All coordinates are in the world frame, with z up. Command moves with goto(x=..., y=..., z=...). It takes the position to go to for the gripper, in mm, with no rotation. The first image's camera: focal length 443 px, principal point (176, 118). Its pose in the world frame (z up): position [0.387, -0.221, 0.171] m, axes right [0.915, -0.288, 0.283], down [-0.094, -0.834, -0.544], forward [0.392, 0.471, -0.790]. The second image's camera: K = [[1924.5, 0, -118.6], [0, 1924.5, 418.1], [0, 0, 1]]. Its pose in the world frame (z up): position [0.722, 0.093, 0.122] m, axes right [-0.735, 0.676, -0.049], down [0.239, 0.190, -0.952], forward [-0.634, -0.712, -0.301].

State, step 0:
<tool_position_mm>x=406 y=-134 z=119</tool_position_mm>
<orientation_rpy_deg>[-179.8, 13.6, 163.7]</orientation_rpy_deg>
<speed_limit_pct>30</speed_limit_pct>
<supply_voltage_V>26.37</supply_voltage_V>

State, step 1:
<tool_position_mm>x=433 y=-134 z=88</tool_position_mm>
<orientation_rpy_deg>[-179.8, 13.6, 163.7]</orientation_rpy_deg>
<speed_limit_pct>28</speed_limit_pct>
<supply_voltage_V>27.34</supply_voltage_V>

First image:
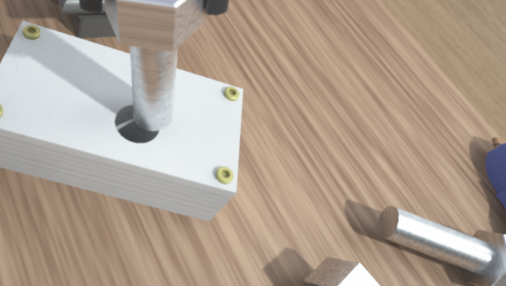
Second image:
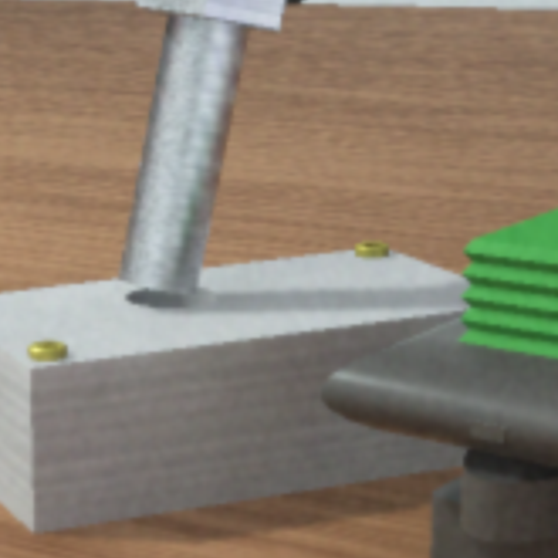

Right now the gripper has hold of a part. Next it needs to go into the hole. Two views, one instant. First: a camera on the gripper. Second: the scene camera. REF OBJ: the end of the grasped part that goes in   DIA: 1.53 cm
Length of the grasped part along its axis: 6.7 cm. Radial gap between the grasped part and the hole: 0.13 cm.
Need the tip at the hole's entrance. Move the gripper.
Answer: goto(x=427, y=-135, z=84)
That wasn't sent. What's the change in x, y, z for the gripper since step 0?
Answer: x=27 y=0 z=-31
